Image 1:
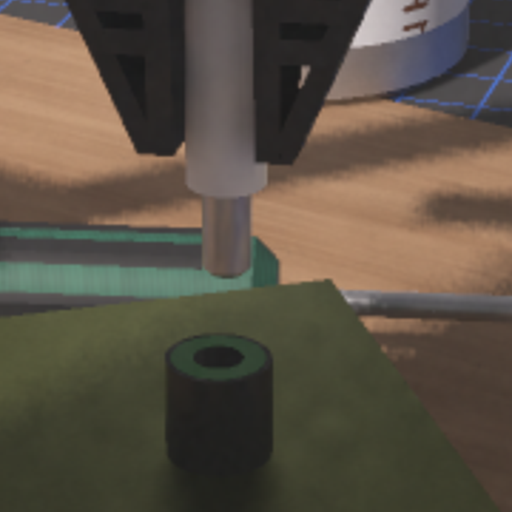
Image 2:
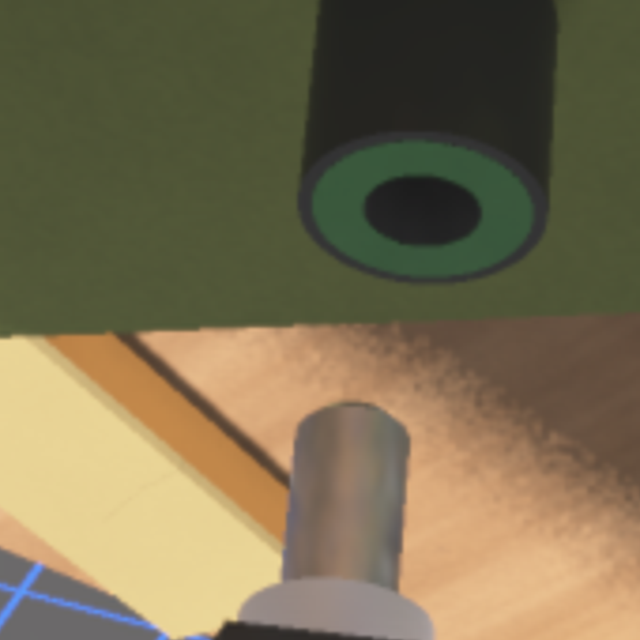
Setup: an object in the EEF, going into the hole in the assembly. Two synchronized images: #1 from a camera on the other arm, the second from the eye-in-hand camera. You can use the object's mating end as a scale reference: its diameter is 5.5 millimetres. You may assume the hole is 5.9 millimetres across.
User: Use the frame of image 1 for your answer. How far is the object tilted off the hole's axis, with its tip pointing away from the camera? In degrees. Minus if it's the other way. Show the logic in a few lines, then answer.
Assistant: Tip at [227, 271]
30 mm back along its center line: [225, 20]
If it were straight, that would be at [225, 20]
The difference has a component of 0.0 px further from the camera
At about 3.12 px/mm, that's 0.0 / 3.12 = 0.0 mm
Its tail end leans asin(0.0 / 30) = 0° that way
Answer: 0
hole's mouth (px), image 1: [218, 357]
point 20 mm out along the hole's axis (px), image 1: [217, 197]
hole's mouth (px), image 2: [422, 211]
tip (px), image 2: [354, 422]
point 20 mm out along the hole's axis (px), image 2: [394, 563]
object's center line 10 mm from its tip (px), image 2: [337, 607]
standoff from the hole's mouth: 12.0 mm
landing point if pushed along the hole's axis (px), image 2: [372, 218]
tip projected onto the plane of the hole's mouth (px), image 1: [227, 367]
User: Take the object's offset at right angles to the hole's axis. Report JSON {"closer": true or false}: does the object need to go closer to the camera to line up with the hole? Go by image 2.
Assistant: {"closer": true}
